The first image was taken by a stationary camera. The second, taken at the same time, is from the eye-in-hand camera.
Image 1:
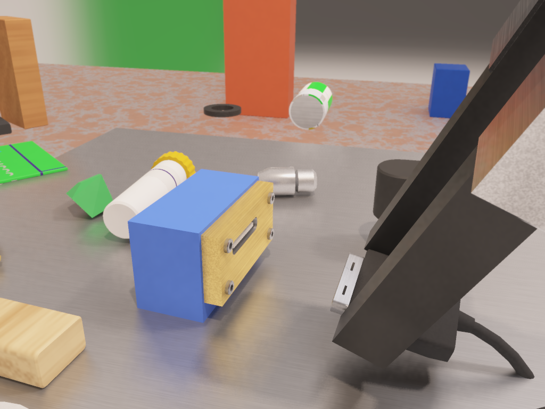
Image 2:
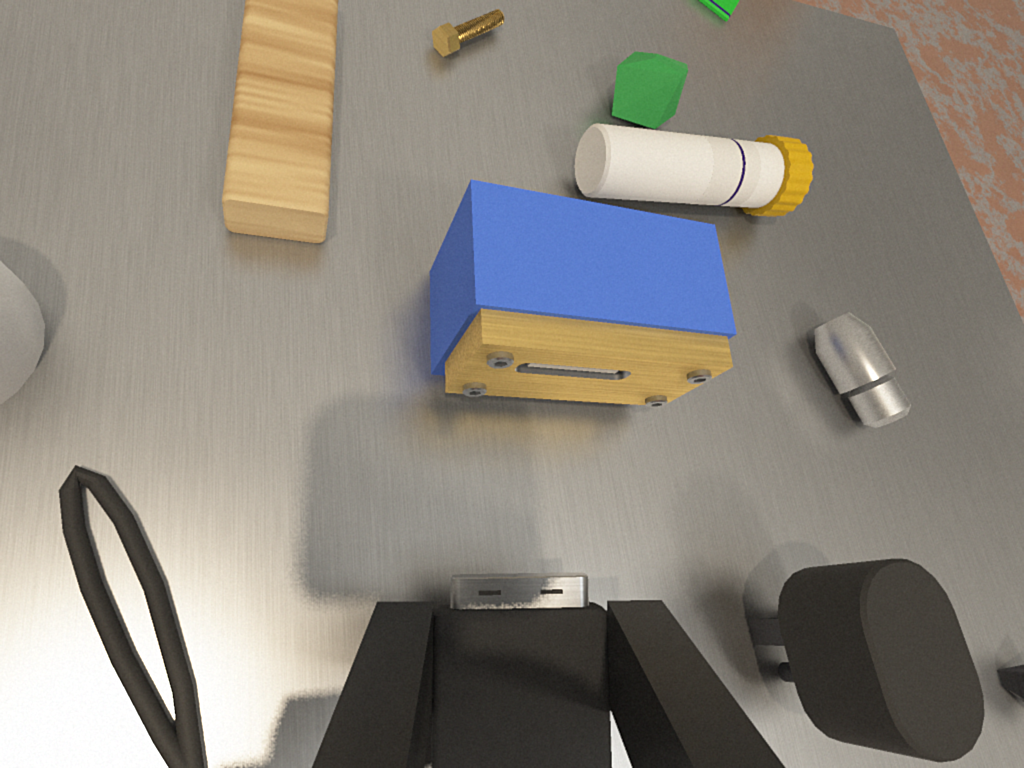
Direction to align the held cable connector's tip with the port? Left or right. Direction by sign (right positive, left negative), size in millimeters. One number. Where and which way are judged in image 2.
14.8
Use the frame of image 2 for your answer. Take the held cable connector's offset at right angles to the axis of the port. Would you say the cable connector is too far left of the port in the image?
Yes
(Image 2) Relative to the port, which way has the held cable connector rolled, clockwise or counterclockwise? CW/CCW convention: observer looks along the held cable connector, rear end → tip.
counterclockwise
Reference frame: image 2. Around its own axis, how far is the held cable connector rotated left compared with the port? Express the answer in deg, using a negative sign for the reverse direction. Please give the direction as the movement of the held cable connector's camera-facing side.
16.5
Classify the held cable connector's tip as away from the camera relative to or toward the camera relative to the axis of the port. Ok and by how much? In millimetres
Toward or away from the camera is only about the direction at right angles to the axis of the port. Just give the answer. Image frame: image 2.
toward, 2.0 mm
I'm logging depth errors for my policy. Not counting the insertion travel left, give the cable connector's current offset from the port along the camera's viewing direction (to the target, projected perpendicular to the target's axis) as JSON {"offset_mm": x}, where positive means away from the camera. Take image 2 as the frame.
{"offset_mm": -2.0}
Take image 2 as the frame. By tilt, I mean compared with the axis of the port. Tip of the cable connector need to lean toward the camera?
No
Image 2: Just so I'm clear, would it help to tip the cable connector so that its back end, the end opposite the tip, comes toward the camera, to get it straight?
Yes
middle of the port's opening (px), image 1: [245, 235]
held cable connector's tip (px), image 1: [339, 280]
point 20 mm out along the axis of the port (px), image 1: [291, 242]
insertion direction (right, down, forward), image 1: [-0.95, -0.14, 0.29]
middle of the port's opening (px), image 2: [574, 371]
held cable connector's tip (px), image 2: [519, 574]
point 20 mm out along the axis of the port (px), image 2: [582, 459]
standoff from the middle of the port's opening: 42.8 mm
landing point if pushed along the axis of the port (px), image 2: [507, 373]
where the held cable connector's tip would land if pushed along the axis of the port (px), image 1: [232, 260]
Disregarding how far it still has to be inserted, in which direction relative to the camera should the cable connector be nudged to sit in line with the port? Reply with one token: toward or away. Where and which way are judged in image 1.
away
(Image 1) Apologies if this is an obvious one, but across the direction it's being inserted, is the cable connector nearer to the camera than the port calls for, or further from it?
nearer
